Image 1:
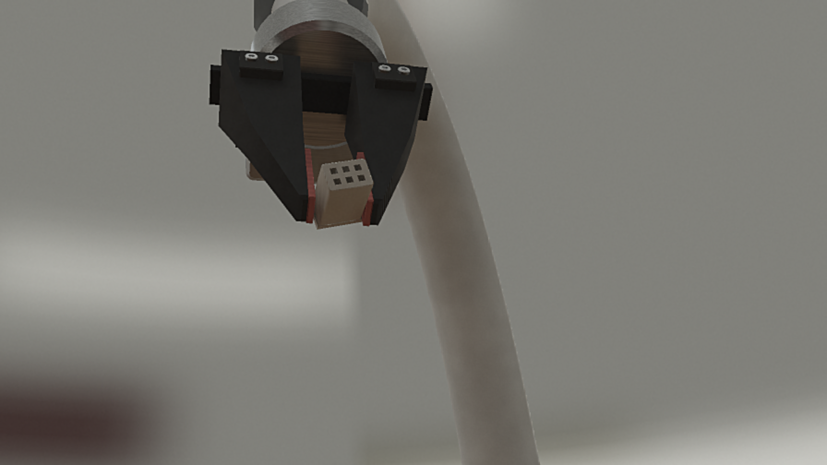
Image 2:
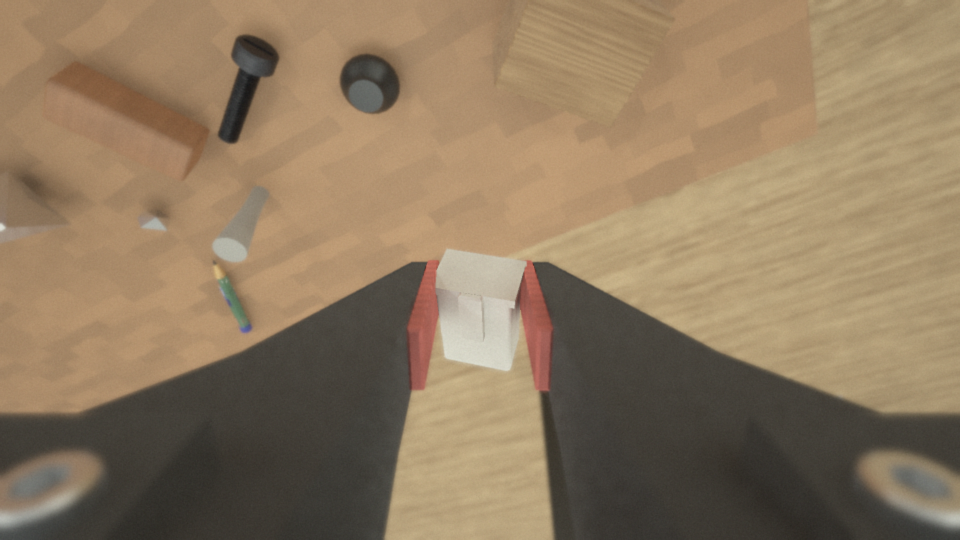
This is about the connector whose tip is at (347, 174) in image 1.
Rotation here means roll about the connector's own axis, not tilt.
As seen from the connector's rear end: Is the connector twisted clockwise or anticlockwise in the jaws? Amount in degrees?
Clockwise, 15°

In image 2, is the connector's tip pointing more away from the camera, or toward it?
Away
